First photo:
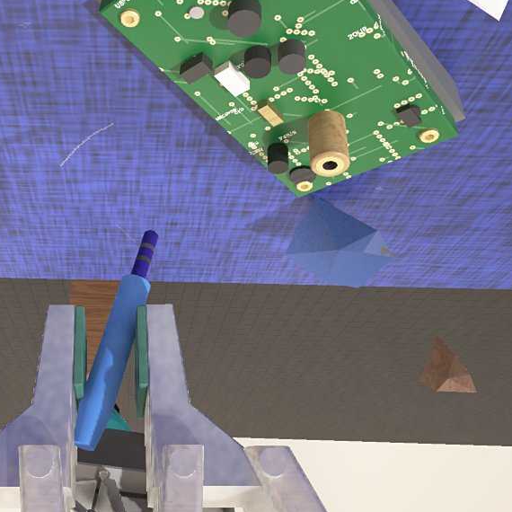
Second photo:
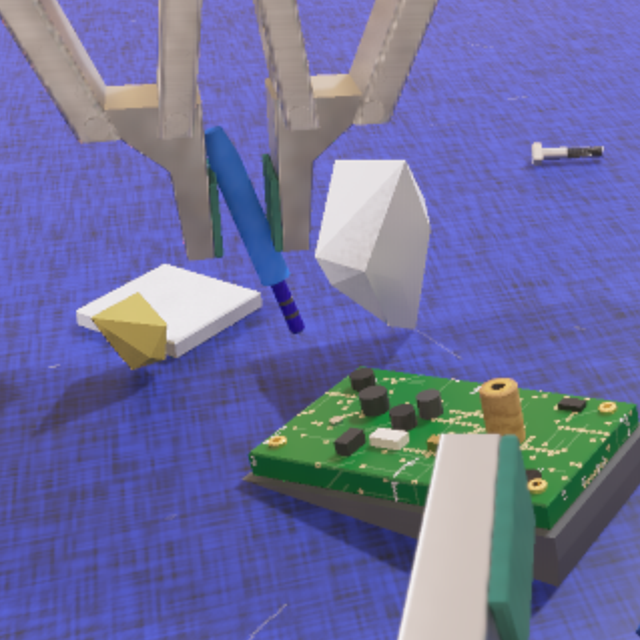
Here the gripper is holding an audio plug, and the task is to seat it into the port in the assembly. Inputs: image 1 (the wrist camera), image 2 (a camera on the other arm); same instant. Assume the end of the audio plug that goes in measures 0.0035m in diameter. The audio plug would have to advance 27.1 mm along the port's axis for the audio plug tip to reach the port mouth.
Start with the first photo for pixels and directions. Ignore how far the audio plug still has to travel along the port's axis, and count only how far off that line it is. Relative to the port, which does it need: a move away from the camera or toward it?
away

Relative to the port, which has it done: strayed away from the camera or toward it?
toward

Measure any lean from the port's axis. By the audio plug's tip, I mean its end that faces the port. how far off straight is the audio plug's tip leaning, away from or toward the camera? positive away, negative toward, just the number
+2°

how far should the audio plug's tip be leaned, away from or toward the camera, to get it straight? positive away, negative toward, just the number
-2°

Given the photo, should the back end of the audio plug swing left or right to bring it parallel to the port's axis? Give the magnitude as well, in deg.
9 degrees right

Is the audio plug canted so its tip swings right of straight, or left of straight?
Right
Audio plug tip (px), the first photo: (151, 233)
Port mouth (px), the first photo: (329, 165)
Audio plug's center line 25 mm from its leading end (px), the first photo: (122, 326)
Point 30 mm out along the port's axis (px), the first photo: (339, 266)
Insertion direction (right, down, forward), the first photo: [0.14, -0.80, 0.58]
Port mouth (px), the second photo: (497, 386)
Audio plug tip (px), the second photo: (298, 331)
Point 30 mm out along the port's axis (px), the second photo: (478, 275)
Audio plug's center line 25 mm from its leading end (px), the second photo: (257, 235)
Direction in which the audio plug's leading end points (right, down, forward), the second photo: [0.26, 0.88, 0.40]
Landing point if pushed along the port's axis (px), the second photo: (322, 433)
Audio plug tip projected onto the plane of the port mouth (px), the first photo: (162, 147)

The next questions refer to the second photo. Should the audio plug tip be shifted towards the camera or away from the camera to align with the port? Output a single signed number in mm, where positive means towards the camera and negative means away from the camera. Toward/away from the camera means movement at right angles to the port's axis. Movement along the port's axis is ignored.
-4

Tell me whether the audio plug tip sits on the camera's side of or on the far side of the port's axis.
Camera's side
